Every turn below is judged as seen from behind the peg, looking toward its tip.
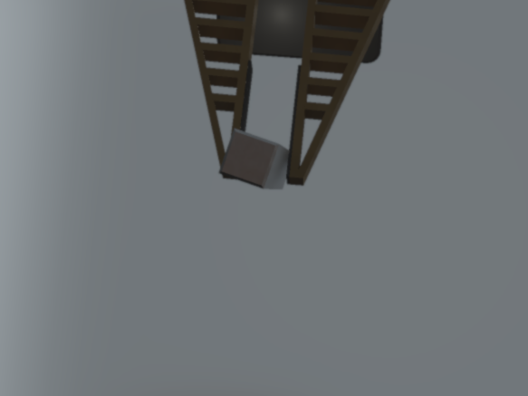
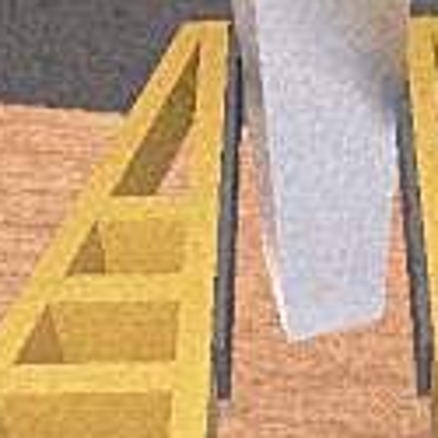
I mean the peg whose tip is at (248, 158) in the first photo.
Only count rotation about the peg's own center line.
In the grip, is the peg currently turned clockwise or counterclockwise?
Counterclockwise
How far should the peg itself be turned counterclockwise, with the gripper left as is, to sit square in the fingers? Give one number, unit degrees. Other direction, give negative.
-14
